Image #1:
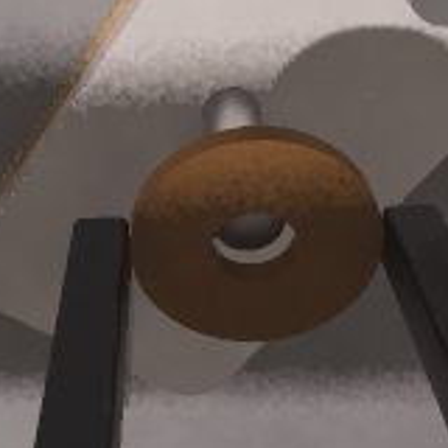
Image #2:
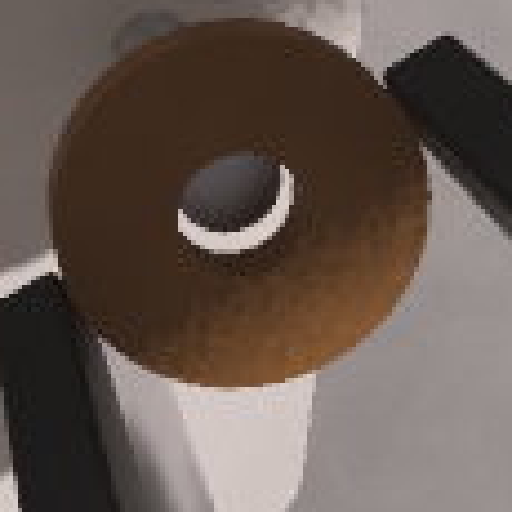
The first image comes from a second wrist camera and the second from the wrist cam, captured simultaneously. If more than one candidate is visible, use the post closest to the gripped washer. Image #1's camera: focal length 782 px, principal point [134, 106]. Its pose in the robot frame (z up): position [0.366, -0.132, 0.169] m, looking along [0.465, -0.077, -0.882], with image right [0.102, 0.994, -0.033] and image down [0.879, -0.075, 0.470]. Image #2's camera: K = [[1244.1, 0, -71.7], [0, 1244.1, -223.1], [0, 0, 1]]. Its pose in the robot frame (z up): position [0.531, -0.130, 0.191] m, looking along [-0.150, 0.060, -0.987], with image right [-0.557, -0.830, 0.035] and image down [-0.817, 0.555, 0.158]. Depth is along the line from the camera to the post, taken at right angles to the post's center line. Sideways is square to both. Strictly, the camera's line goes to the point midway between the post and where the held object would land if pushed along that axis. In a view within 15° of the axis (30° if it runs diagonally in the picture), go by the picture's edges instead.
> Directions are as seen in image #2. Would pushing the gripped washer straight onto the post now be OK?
Yes. It's lined up and straight, so slide it straight on.

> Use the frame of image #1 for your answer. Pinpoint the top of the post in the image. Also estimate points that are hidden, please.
[248, 221]

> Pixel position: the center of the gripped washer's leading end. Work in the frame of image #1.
[252, 230]

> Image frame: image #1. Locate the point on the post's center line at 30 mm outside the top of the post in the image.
[268, 347]

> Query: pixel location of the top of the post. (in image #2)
[227, 181]

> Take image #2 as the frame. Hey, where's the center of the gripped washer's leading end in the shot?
[230, 193]

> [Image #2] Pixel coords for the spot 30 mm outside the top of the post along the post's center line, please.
[314, 334]

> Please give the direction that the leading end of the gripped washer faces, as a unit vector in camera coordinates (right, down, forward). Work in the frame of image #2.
[-0.03, -0.16, 0.99]

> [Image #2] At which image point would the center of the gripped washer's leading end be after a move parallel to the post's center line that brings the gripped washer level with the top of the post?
[224, 182]

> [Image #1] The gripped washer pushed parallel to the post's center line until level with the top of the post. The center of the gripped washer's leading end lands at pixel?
[250, 221]
